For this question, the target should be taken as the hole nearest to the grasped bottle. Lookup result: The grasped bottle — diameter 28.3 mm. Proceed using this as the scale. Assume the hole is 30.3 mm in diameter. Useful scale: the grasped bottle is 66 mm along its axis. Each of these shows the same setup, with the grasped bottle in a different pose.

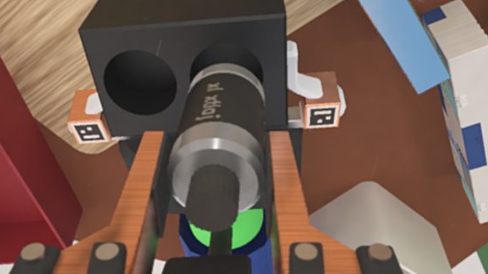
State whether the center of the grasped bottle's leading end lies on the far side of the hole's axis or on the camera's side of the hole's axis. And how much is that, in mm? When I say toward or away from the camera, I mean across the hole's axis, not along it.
camera's side, 2.1 mm
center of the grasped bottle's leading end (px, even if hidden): (226, 96)

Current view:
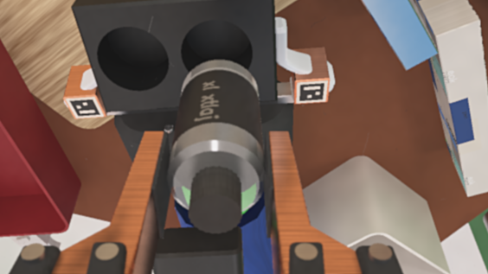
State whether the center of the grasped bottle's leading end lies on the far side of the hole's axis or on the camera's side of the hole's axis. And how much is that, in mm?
camera's side, 0.3 mm
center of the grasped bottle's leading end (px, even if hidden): (220, 92)

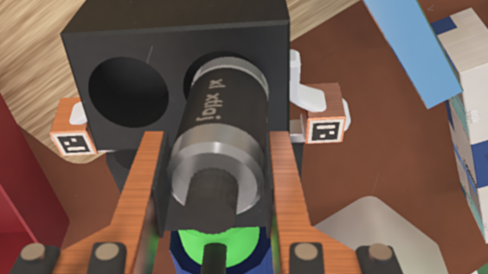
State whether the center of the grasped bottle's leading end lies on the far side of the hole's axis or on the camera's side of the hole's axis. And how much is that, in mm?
camera's side, 0.6 mm
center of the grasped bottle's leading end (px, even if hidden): (230, 89)

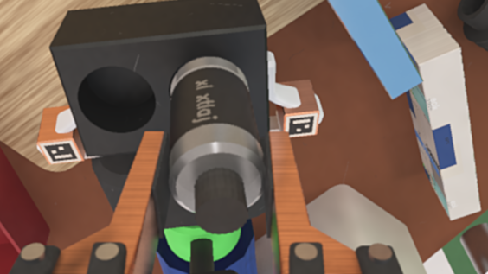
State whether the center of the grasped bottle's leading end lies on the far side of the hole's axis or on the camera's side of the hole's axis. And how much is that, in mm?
camera's side, 7.0 mm
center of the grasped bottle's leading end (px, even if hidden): (209, 89)

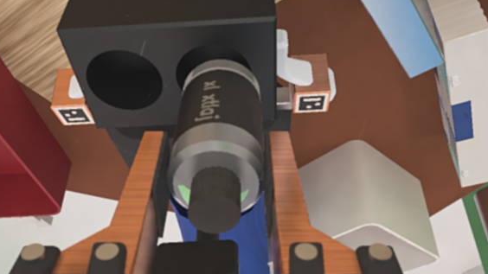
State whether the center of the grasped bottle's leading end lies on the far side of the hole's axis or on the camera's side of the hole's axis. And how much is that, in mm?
camera's side, 3.5 mm
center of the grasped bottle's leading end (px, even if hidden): (221, 92)
